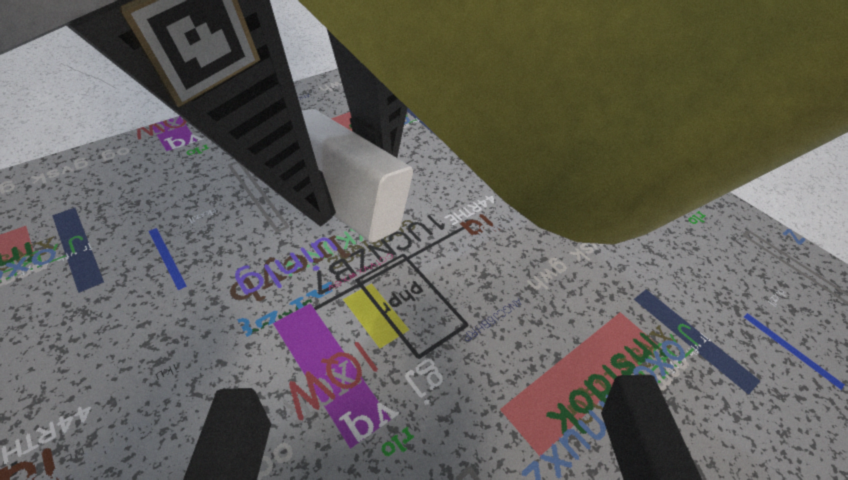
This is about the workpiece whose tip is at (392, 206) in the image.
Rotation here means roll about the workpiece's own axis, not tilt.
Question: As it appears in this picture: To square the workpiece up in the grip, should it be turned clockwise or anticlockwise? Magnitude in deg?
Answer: 24.4° anticlockwise
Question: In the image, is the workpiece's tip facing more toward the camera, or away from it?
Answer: toward
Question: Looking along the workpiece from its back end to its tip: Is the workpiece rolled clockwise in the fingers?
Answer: no
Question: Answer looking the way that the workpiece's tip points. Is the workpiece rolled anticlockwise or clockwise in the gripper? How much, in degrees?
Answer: 24.4° anticlockwise
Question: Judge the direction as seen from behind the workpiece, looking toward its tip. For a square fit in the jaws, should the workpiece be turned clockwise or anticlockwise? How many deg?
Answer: 24.4° clockwise
